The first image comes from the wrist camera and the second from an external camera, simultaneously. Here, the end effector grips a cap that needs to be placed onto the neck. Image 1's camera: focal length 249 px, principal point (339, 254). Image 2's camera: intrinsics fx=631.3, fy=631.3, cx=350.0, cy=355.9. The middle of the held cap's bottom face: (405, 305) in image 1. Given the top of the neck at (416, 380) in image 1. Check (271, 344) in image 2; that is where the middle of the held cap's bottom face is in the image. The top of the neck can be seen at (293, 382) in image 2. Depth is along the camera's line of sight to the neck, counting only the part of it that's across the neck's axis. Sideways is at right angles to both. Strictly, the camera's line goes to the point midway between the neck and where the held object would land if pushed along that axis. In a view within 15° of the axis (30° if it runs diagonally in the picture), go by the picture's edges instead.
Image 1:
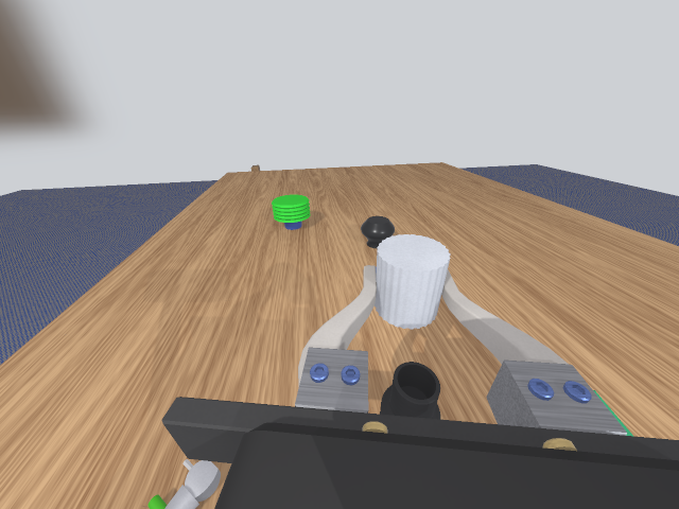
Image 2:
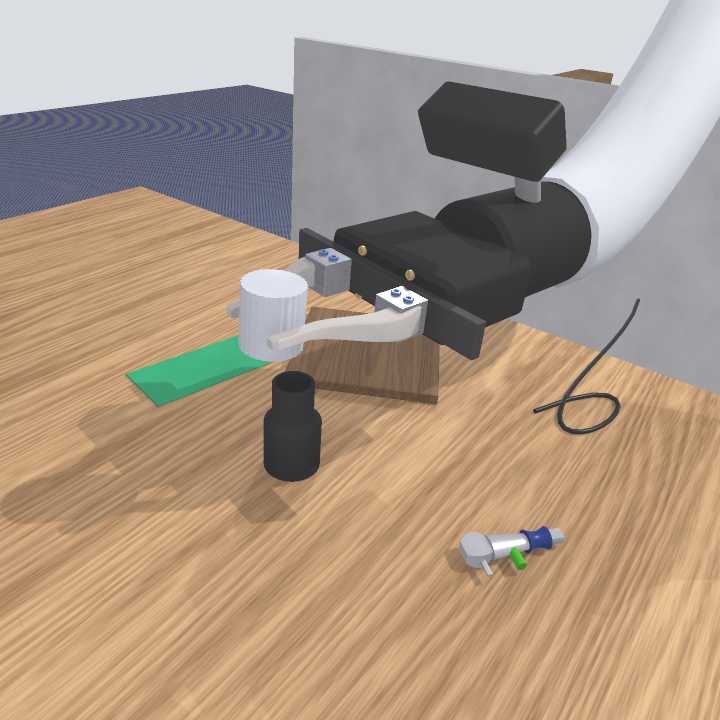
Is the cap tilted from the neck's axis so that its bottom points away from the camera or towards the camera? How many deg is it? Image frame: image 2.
towards, 1°
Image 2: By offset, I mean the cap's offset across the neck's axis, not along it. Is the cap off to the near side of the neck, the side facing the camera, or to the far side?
near
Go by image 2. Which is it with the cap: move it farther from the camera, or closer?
Move it farther from the camera, 15.2 mm.
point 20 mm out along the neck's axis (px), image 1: (422, 352)
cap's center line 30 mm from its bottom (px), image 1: (412, 250)
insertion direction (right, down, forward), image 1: [0.02, 0.87, 0.50]
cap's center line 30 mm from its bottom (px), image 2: (274, 283)
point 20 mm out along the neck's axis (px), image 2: (294, 347)
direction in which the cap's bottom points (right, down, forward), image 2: [-0.11, 0.85, 0.51]
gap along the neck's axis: 30.5 mm
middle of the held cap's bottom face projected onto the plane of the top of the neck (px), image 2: (271, 400)
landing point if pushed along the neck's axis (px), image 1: (398, 349)
